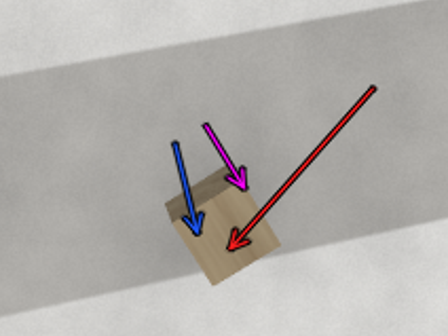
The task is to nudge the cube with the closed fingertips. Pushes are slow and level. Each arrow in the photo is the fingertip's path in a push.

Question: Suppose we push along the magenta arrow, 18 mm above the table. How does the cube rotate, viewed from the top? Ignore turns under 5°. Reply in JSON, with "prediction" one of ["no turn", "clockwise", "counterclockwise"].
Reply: {"prediction": "clockwise"}
